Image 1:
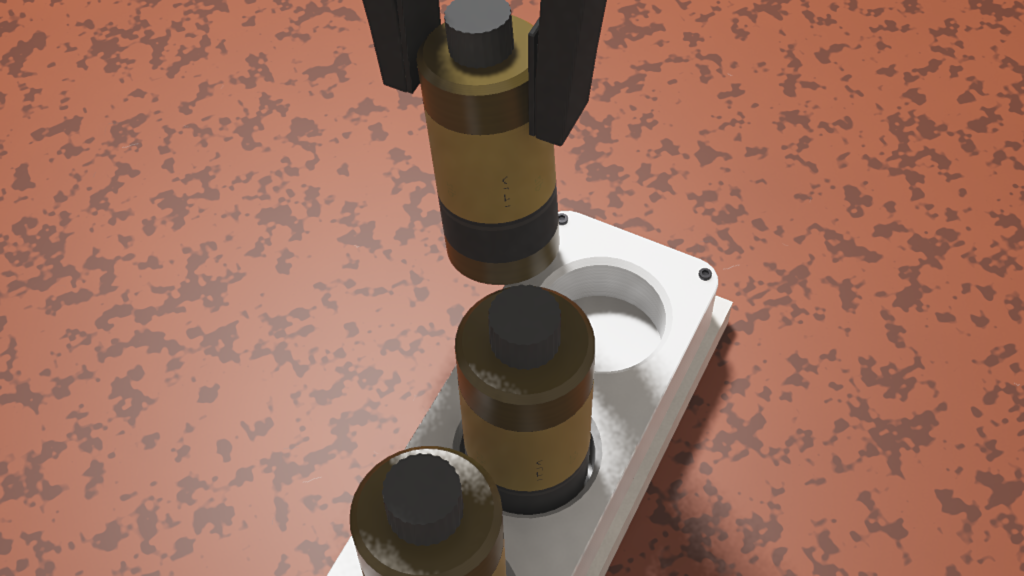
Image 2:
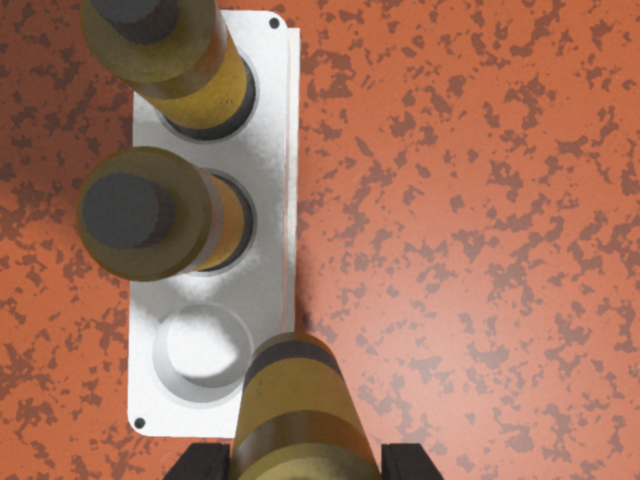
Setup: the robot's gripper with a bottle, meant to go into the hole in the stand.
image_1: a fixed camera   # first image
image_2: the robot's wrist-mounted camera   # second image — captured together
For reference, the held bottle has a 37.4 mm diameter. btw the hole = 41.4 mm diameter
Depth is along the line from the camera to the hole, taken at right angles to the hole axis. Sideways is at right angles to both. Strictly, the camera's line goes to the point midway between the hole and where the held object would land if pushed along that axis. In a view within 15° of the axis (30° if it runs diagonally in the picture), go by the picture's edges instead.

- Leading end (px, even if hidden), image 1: (503, 246)
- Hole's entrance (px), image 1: (602, 313)
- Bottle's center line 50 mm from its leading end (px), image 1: (490, 132)
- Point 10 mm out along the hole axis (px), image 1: (603, 295)
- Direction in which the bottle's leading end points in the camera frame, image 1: [0.07, 0.67, 0.74]
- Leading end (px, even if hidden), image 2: (292, 376)
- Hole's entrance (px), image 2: (200, 354)
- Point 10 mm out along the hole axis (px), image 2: (192, 361)
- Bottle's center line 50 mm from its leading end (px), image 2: (299, 446)
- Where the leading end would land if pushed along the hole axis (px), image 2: (293, 371)
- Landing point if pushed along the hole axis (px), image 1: (504, 257)
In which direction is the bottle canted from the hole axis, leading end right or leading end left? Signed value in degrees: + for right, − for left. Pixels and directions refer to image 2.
-8
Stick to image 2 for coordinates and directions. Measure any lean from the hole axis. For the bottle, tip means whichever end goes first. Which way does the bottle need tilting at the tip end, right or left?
Right
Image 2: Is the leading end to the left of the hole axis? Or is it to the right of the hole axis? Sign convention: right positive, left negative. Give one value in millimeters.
+36.7
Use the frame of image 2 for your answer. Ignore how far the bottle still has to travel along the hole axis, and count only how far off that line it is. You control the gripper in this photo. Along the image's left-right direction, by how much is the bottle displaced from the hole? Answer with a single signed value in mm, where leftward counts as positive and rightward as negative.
-36.7 mm
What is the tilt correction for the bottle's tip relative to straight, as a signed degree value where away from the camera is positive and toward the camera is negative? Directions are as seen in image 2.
+2°
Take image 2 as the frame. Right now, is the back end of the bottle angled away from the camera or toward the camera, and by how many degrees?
Away from the camera, 2 degrees
